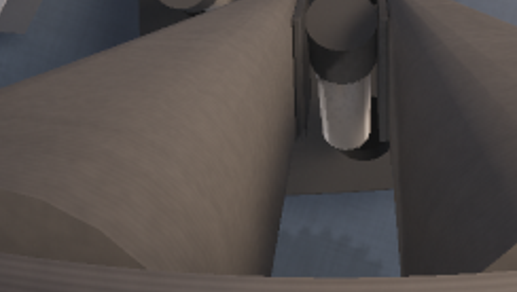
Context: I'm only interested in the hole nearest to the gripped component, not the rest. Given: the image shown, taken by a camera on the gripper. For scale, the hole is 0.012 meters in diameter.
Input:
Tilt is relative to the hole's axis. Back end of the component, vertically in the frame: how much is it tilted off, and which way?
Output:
30.3°, up

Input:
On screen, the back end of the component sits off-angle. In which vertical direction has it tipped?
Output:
Up

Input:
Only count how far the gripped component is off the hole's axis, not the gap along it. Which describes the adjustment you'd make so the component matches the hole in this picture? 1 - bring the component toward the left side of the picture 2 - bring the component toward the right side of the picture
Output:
2

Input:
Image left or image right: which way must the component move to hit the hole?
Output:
Image right
